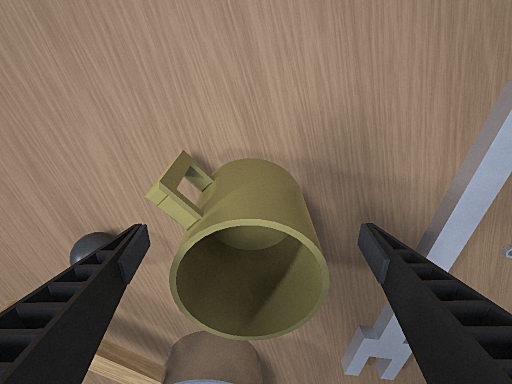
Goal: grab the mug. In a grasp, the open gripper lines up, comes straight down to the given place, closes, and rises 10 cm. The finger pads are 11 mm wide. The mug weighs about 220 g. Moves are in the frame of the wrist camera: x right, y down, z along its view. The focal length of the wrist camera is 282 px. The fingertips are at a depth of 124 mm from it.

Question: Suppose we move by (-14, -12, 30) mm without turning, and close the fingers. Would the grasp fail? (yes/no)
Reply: no

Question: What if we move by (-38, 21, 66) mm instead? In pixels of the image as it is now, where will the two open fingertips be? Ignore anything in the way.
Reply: (129, 251) and (266, 250)

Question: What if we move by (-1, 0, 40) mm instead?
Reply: (173, 224) and (331, 223)

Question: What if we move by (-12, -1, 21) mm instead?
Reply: (140, 226) and (319, 226)

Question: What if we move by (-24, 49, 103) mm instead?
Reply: (168, 276) and (282, 275)

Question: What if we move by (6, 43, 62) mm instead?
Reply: (194, 285) and (333, 285)

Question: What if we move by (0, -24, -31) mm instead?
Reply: (112, 175) and (393, 174)

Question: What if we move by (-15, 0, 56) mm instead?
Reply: (158, 221) and (302, 220)
